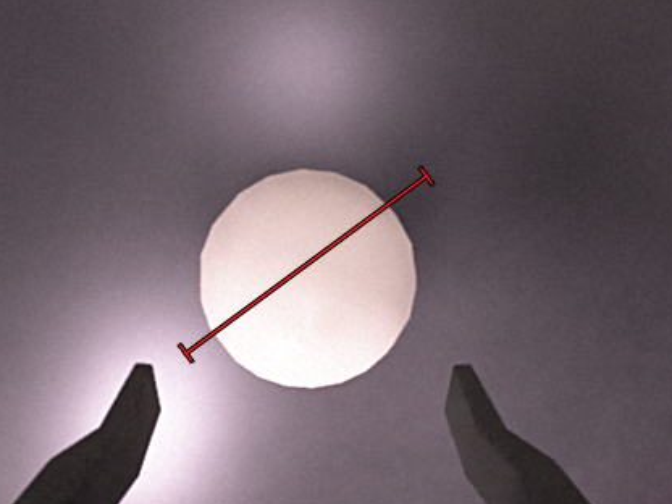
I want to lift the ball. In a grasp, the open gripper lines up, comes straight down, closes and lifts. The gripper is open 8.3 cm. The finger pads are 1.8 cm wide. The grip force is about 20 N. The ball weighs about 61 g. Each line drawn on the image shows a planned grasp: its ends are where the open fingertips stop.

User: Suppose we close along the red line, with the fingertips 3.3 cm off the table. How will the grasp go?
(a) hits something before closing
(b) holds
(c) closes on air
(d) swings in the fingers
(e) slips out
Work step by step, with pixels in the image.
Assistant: Open fingertips: (186, 353) and (426, 176)
Way in: clear.
The fingers overlap it by 2.5 cm from their tips.
Width at the pads: 5.7 cm
Once gripped, the pads press on it about 10° from head-on.
Weight: about 61 g
Center of mass: (307, 278), 0.5 cm horizontally from the middle of where it's gripped
The pads can hold that.
Answer: b
